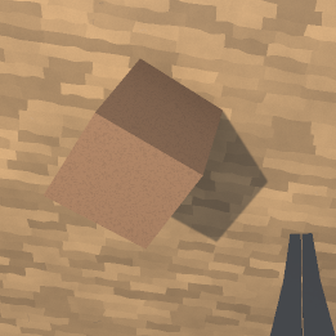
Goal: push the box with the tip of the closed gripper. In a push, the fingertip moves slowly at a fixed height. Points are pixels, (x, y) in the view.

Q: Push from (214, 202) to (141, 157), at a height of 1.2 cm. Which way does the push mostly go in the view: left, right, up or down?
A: left

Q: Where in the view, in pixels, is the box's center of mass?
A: (142, 148)

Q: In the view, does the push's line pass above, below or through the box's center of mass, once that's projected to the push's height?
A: Below it

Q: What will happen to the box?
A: It slides, and turns clockwise by about 40° (seen from above).
